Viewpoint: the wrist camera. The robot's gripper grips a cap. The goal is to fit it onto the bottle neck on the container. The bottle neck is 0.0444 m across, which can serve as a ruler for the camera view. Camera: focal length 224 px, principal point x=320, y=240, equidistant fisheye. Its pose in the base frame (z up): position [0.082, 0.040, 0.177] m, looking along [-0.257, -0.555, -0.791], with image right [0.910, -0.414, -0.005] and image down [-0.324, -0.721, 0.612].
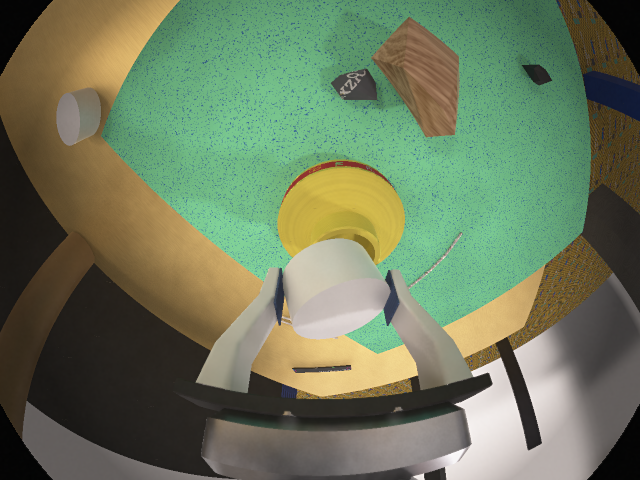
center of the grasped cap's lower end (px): x=326, y=274
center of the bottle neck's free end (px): x=345, y=257
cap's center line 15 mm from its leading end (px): x=336, y=295
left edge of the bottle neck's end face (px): x=311, y=259
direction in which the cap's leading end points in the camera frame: [-0.29, -0.61, 0.73]
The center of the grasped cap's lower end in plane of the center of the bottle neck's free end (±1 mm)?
no
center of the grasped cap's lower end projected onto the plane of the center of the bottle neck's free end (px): x=326, y=251
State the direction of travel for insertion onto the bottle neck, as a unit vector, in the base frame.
[0.00, 0.00, -1.00]
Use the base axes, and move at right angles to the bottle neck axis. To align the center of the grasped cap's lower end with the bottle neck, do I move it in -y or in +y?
-y
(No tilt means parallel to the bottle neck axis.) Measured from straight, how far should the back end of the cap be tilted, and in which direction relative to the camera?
4.0°, toward the camera
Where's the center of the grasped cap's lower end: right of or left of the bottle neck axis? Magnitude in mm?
12 mm left
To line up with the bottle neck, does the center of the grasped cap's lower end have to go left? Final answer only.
no
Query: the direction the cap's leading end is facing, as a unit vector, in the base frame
[-0.25, 0.16, -0.96]
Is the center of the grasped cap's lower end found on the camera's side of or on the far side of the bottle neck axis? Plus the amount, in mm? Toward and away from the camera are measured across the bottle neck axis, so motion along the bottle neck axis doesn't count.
6 mm to the camera's side
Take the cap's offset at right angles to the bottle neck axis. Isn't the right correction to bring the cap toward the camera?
No
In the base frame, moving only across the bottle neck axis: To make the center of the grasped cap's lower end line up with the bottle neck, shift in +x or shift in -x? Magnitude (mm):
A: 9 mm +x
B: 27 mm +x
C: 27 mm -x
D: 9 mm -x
A
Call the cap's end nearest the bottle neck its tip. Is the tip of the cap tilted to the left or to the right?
The tip is tilted to the left.
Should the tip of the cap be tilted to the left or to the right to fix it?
The tip should be tilted to the right.
